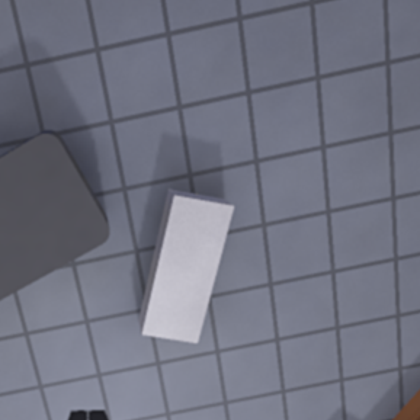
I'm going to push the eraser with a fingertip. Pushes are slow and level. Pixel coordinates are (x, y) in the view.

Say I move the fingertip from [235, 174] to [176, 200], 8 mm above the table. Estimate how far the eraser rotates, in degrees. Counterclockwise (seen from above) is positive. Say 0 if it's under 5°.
14
